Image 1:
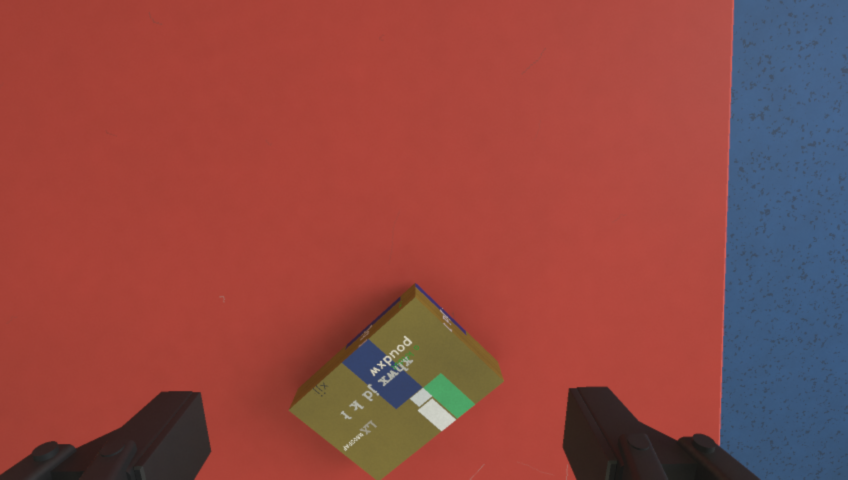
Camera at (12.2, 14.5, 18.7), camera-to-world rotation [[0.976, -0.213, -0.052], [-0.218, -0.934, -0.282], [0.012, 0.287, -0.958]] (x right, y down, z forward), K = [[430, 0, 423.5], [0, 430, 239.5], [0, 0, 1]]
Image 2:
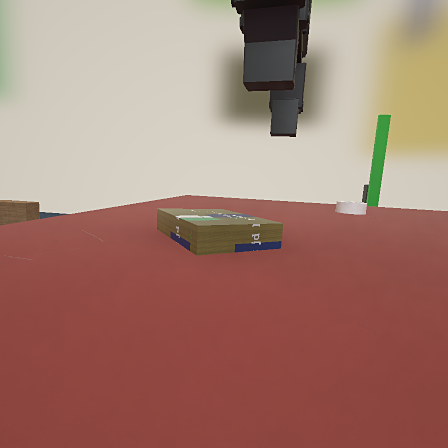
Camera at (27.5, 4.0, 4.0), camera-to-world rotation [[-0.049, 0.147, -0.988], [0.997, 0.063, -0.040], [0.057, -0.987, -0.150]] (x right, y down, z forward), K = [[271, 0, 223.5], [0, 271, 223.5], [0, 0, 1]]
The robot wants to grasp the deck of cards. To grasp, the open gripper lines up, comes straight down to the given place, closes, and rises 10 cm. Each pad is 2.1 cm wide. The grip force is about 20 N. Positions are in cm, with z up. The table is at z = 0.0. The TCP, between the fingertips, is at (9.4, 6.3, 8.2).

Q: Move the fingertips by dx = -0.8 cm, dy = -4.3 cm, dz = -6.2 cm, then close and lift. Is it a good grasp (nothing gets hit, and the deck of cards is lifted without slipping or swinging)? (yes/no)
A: no
